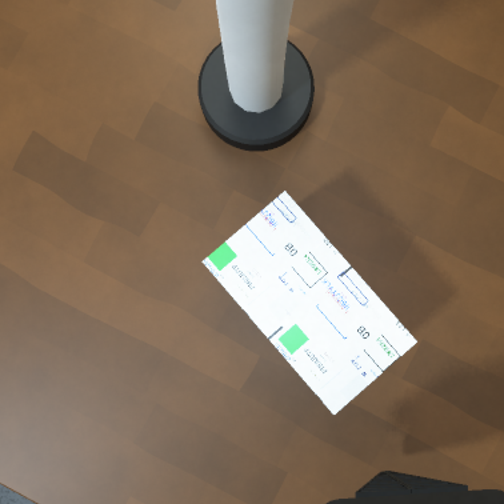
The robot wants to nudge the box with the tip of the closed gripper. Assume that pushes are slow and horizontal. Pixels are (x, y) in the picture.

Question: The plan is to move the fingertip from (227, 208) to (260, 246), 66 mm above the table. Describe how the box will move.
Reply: It slides along with almost no turn.
